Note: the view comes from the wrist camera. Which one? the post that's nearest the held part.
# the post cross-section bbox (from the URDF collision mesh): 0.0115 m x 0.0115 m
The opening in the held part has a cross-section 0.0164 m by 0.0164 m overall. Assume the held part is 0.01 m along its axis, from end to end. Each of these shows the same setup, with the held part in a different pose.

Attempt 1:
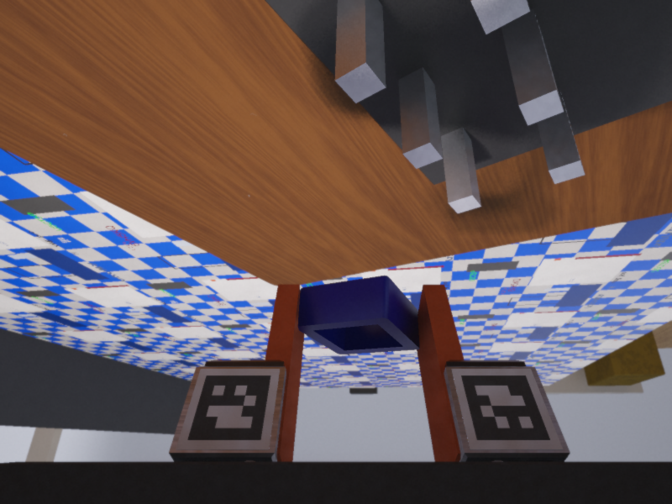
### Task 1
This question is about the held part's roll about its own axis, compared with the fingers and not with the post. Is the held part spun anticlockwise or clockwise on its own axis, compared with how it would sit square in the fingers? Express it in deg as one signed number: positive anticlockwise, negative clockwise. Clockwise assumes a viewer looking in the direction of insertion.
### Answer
27
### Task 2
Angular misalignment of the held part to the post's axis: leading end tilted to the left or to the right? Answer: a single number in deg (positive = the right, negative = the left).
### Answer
3

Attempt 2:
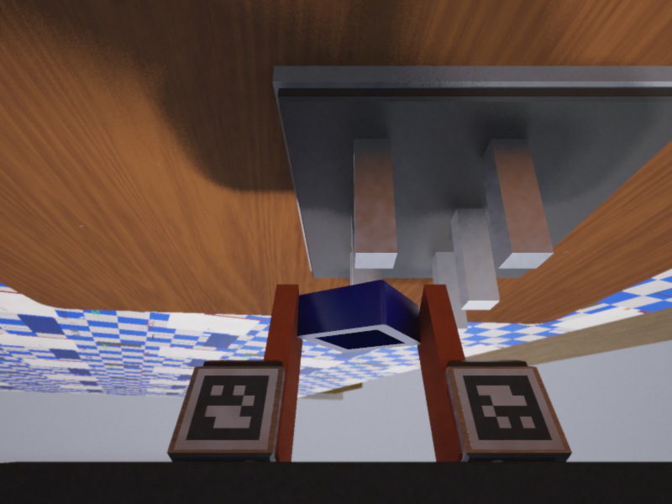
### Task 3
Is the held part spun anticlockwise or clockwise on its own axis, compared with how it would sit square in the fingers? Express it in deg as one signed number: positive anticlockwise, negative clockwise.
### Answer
30
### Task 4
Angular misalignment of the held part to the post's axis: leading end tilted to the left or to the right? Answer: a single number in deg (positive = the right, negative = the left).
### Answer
0

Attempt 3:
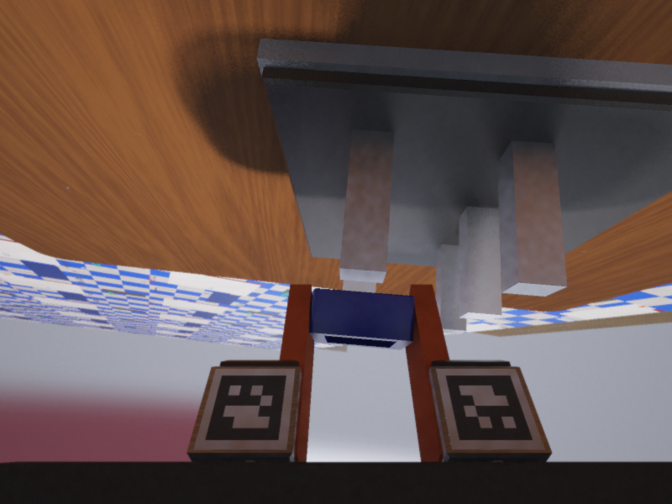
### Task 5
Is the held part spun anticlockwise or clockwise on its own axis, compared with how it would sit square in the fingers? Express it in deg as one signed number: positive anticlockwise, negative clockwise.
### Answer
0
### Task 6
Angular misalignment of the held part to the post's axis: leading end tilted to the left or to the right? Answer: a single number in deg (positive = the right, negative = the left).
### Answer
0

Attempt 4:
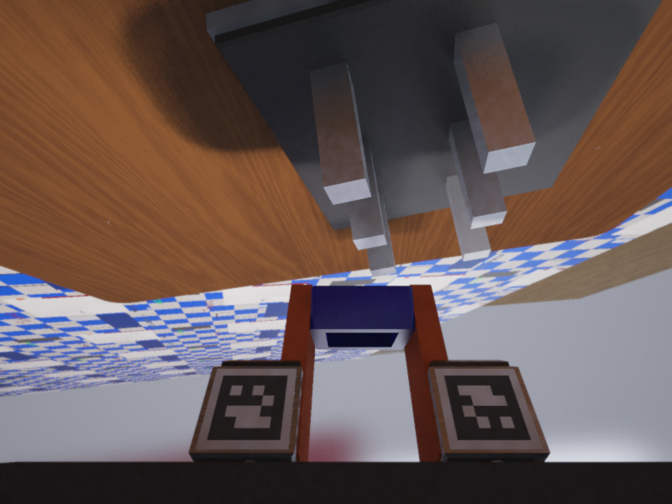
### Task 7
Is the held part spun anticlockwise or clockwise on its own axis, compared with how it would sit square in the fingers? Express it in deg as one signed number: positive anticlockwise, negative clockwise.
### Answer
0
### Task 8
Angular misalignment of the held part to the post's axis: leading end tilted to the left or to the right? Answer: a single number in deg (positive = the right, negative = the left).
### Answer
7

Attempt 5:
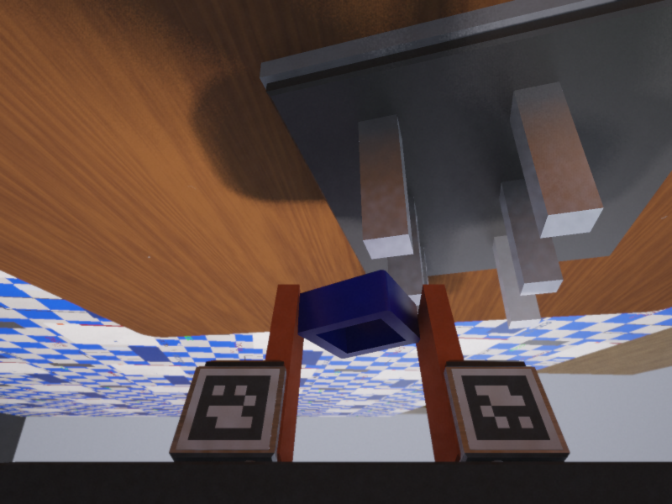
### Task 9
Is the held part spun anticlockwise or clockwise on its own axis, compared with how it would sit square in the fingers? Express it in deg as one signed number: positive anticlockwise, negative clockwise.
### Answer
27
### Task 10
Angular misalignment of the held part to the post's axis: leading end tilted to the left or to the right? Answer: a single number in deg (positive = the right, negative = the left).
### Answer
-3

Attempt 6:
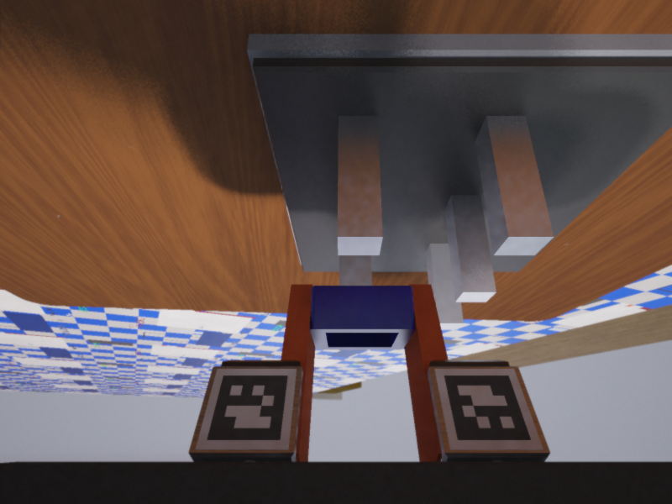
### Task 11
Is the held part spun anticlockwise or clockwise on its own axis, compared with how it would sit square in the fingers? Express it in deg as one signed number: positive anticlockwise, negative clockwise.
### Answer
0
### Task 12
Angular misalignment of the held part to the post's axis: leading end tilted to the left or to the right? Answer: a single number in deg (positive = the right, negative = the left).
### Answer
0

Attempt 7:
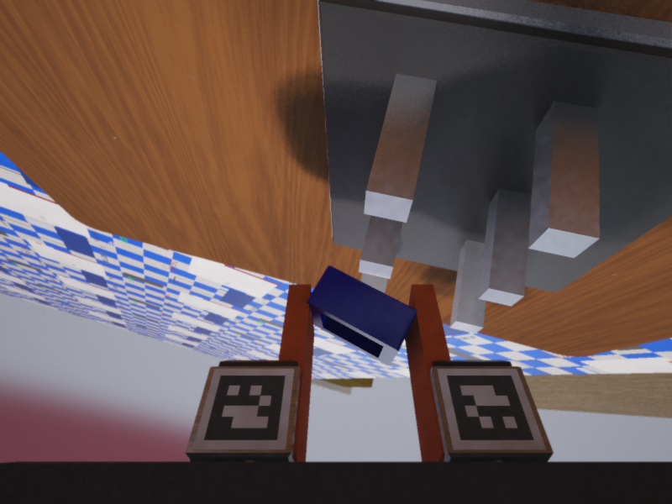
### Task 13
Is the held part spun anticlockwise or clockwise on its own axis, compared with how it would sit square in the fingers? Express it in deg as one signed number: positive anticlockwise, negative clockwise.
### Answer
0
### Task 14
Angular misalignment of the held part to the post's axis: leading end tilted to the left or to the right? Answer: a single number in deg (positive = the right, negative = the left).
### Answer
15

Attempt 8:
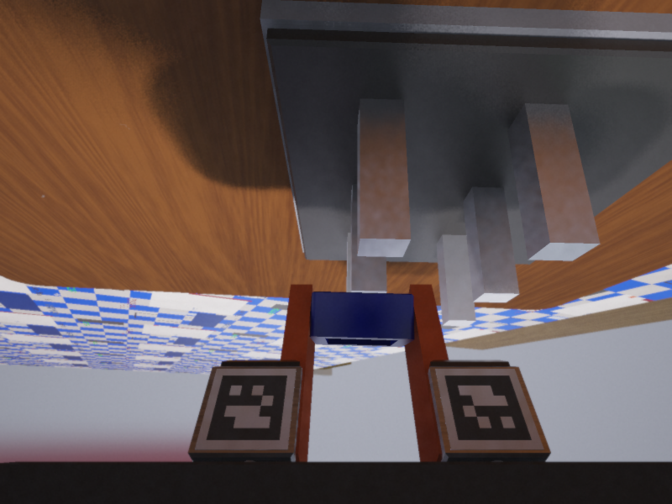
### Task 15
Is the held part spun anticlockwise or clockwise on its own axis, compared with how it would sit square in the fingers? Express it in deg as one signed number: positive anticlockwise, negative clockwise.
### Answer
0
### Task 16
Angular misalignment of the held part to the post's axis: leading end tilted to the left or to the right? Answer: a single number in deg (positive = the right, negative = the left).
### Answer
1
